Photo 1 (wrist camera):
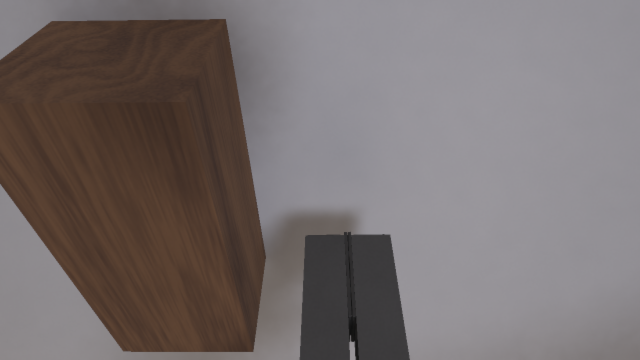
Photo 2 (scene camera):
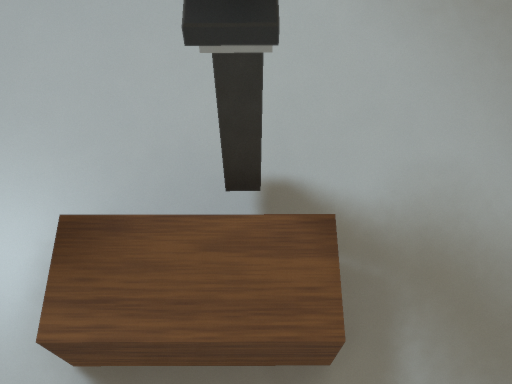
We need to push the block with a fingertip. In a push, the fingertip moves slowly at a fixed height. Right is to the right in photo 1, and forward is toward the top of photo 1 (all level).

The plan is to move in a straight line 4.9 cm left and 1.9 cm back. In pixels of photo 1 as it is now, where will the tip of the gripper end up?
(213, 277)

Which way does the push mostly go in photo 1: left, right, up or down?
left

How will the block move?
It slides, and turns clockwise by about 30° (seen from above).

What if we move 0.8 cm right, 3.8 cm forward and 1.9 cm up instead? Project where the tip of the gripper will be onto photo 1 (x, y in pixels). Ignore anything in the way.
(392, 208)

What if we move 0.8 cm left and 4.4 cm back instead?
(323, 313)

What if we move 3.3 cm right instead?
(444, 246)
